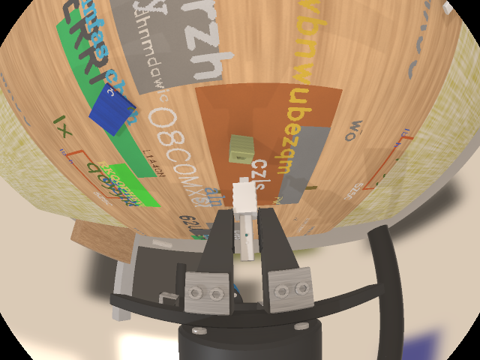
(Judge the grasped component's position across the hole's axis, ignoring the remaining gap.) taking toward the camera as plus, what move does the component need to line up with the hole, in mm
+7 mm

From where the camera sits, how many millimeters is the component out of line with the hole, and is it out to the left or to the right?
1 mm, to the right

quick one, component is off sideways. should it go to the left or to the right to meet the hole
to the left

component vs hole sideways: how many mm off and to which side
1 mm, right
